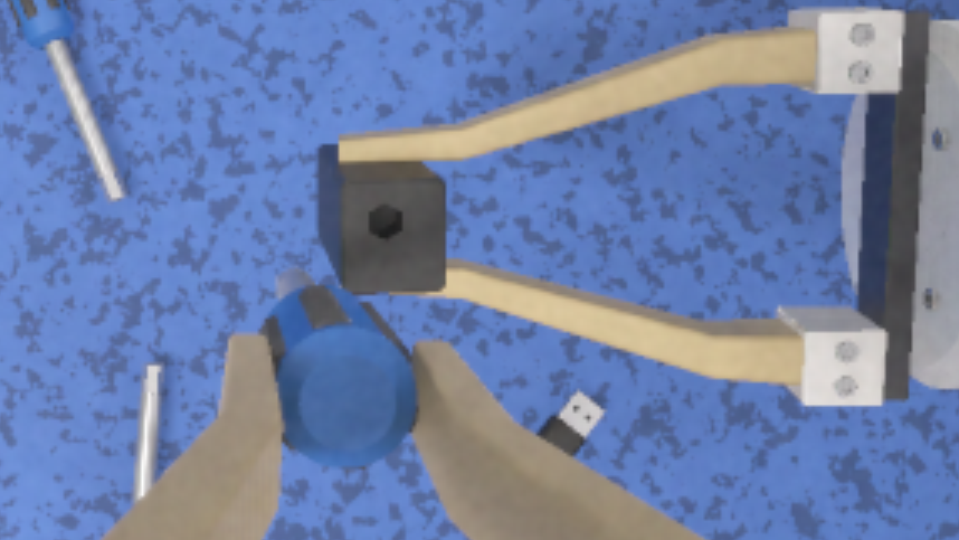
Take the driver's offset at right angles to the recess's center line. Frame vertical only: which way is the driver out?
Toward the bottom
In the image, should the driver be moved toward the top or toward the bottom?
Top
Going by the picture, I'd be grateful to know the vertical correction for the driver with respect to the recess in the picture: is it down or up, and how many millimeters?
Up, 10 mm
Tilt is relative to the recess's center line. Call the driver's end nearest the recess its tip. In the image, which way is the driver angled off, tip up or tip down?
Tip down
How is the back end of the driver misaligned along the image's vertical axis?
Tilted up
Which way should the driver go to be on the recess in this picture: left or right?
right
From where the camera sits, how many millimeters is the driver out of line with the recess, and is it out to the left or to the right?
20 mm, to the left
